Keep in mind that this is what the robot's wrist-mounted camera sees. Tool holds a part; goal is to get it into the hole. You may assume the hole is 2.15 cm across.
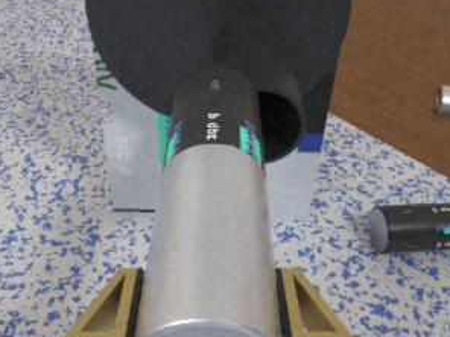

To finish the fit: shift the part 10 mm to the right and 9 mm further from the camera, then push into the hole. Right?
Yes. It's already straight, so go ahead.
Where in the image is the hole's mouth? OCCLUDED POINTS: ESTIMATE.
(259, 127)
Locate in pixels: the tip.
(216, 101)
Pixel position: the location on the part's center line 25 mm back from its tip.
(214, 163)
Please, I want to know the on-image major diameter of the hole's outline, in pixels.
83
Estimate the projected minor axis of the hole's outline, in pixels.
68
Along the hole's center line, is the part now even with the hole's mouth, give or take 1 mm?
Yes
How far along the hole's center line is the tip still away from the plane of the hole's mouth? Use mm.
0 mm
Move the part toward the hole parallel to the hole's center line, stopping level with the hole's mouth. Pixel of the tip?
(216, 100)
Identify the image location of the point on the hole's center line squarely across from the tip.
(259, 128)
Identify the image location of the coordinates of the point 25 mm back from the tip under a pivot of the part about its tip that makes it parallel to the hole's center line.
(217, 161)
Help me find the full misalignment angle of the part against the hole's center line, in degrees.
2
